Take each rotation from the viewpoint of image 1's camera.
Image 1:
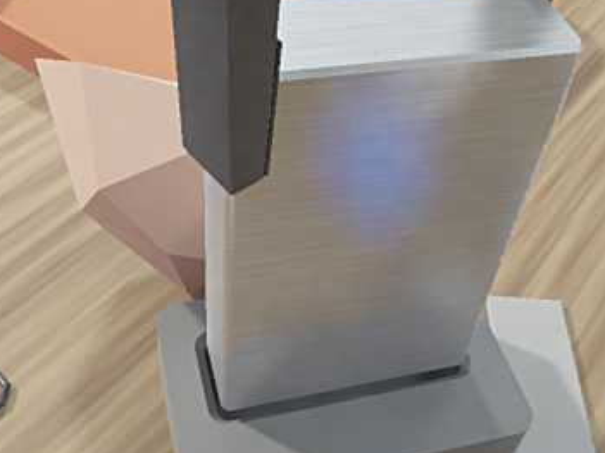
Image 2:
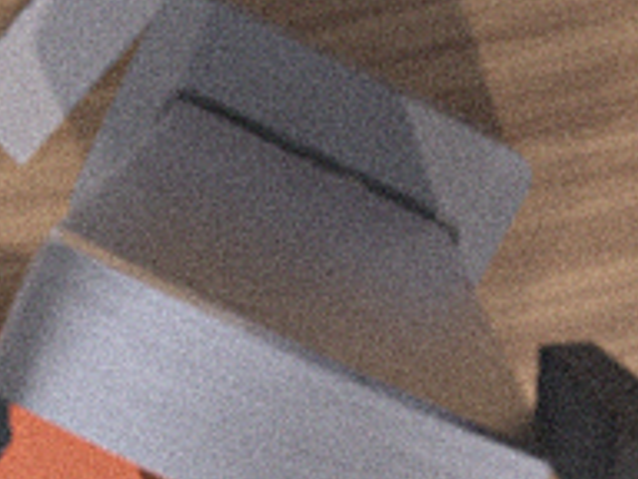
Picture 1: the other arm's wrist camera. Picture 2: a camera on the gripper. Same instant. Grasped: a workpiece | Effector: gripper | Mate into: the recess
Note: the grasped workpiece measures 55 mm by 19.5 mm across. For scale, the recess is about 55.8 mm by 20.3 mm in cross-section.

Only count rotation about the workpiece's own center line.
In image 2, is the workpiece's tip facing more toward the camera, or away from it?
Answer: away

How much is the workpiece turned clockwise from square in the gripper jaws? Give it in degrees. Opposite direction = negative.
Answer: 26
